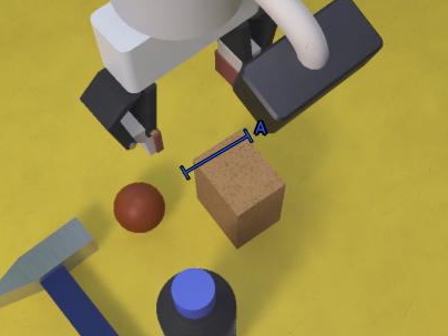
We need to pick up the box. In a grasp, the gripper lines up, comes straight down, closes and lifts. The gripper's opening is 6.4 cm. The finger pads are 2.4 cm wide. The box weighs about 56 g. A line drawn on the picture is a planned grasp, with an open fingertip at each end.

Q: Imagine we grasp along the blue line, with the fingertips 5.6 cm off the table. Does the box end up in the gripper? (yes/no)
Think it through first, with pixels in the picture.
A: Open fingertips: (185, 172) and (248, 135)
Way in: clear.
The fingers overlap it by 2.0 cm from their tips.
Width at the pads: 4.8 cm
Once gripped, the pads press on it head-on.
Weight: about 56 g
Center of mass: (238, 191), 2.8 cm horizontally from the middle of where it's gripped
The pads can hold that.
Answer: yes
